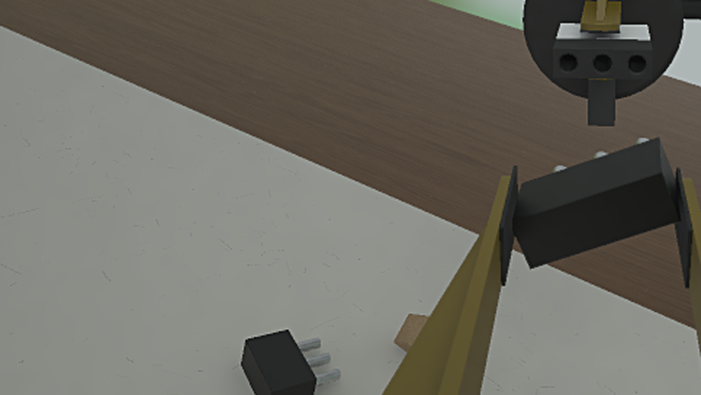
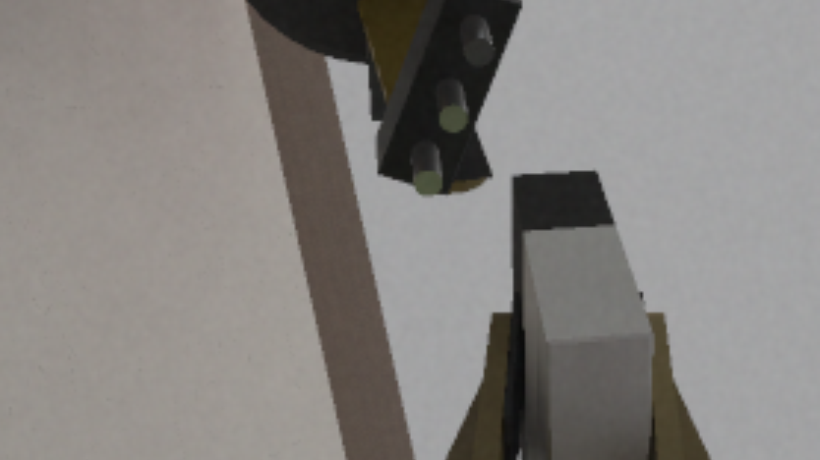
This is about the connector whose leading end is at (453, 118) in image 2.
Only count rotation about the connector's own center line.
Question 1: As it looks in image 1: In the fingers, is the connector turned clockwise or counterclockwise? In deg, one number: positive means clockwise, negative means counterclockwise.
-22
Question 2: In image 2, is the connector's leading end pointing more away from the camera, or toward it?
Toward
